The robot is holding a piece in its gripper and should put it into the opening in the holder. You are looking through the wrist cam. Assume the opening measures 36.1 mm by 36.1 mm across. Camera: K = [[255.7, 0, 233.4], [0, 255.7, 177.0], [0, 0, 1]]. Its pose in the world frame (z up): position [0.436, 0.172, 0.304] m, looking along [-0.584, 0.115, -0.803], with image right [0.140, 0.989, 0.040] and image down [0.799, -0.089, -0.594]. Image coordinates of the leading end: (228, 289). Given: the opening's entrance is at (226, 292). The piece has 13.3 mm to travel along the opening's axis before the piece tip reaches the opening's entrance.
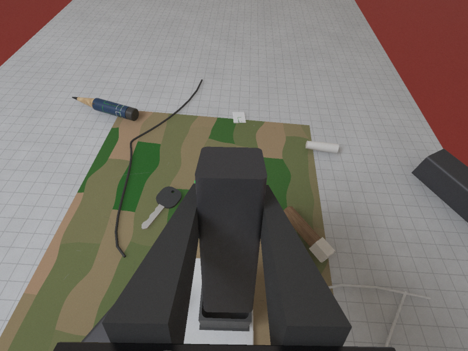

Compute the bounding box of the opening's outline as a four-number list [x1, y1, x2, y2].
[201, 268, 249, 319]
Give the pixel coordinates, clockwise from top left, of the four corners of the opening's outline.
(205, 268), (248, 270), (249, 319), (201, 317)
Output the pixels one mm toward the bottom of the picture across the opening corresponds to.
1.4
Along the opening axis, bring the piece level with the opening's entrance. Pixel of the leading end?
(228, 293)
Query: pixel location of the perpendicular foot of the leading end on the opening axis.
(226, 288)
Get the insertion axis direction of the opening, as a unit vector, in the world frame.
[0.00, 0.00, -1.00]
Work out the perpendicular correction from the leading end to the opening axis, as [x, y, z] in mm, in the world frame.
[-1.1, -1.6, 0.0]
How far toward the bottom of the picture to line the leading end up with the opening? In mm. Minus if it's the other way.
-0.9
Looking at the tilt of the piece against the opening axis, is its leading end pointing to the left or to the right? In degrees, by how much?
Right, 0.8°
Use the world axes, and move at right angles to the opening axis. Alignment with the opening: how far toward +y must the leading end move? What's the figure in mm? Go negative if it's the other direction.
-1.6
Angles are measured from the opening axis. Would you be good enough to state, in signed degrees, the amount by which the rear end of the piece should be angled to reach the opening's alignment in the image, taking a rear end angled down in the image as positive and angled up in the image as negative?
+21.9°
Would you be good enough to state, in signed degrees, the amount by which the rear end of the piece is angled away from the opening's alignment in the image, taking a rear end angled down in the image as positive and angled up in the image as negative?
-21.9°
